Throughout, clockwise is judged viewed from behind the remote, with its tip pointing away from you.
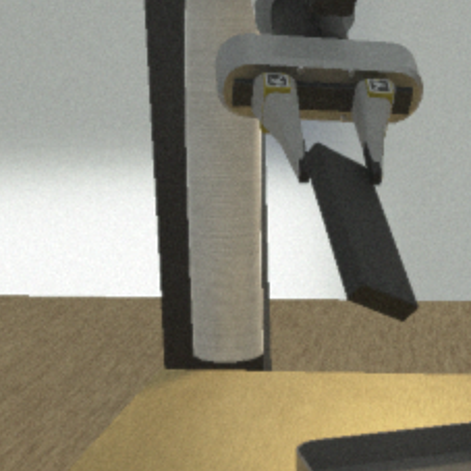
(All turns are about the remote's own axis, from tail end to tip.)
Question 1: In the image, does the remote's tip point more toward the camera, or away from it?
Toward
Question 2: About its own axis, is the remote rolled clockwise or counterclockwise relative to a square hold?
Counterclockwise
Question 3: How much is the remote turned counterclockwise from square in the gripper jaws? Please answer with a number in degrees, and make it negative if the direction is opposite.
31.3
